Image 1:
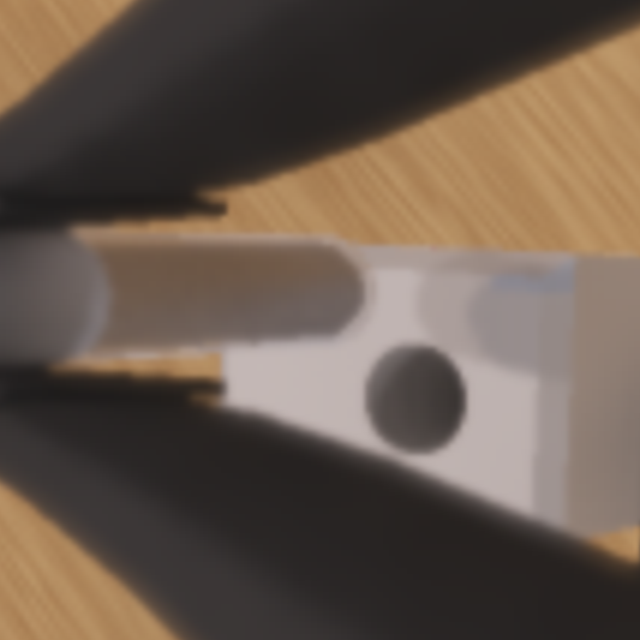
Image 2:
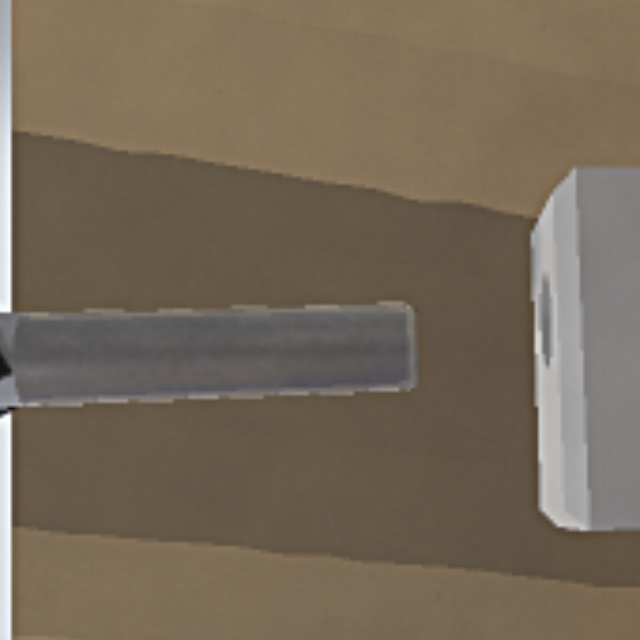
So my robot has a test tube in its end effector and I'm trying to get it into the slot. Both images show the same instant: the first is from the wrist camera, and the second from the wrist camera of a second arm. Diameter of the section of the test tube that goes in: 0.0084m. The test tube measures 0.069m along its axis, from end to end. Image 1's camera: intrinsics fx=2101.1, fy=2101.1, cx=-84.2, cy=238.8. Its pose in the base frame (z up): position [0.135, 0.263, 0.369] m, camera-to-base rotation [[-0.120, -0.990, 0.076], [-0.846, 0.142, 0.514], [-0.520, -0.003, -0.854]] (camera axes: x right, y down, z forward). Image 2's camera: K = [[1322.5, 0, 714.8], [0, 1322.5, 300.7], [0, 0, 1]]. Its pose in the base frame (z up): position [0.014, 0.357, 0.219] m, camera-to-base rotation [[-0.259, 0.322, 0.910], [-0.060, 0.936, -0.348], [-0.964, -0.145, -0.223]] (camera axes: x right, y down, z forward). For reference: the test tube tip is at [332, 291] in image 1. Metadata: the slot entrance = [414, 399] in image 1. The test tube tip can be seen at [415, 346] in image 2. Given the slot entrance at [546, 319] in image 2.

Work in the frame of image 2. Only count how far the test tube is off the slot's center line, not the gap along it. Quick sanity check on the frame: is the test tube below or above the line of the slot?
Below
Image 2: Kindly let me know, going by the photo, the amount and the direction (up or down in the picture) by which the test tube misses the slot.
Down, 2.2 mm
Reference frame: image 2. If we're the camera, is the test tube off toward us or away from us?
away from us
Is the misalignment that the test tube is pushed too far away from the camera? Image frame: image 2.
Yes
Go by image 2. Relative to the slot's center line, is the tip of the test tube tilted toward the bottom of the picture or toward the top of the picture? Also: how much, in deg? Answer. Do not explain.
0 degrees
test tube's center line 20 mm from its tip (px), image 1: [182, 294]
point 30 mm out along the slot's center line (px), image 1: [207, 415]
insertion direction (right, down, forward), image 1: [0.65, 0.02, 0.76]
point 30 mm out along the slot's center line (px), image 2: [200, 327]
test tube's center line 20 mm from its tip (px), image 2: [194, 353]
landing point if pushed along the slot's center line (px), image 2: [536, 343]
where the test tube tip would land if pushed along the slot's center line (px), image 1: [405, 291]
